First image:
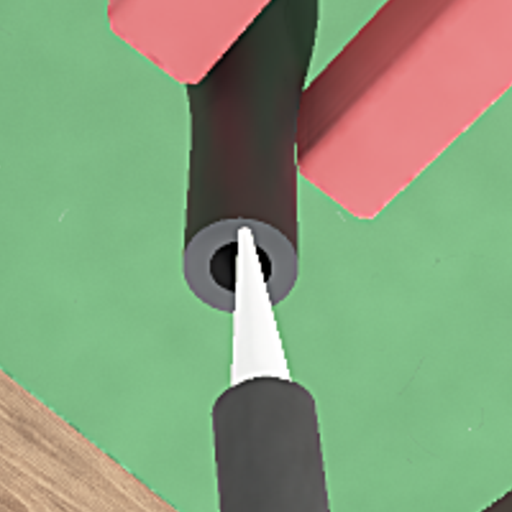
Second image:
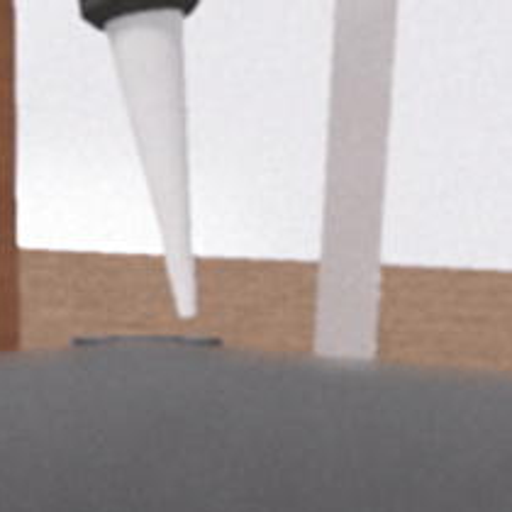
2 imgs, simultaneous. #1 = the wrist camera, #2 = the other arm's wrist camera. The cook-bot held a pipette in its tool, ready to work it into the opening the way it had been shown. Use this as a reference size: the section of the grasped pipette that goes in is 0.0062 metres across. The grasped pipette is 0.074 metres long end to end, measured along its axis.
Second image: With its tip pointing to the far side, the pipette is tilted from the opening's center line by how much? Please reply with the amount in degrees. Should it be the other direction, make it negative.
-3

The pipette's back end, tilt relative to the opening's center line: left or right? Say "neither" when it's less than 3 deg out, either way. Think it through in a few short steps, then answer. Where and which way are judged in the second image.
Tip at (188,316)
20 mm back along its center line: (150,62)
If it were straight, that would be at (189,57)
The difference has a component of 39.1 px left
At about 12.73 px/mm, that's 39.1 / 12.73 = 3.1 mm
Its back end leans asin(3.1 / 20) = 9° that way, so its tip points right
Answer: left

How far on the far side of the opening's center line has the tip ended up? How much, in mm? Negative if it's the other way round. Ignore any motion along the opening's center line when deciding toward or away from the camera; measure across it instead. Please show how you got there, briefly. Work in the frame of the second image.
The second image: tip at (188,316), opening at (146,337)
The first image: tip at (244,232), opening at (240,267)
Let g be the gap along the axis, d the offset away from the second image's camera, and s the offset to the right in the second image
s ≈ 3.4 mm
In the second image it looks 1.7 mm out along the axis: 1.0 g + 0.04 d = 1.7
In the first image it looks 0.3 mm across the axis (right is positive): -0.63 d - 0.78 s = 0.3
Solving: g = 1.9 mm, d = -4.7 mm
Answer: -4.7
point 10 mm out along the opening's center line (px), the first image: (239,326)
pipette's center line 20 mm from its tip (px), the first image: (260,377)
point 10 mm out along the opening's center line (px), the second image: (146,215)
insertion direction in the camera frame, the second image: [0.00, 0.98, 0.18]
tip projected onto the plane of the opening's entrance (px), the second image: (188,340)
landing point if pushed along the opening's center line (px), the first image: (244,221)
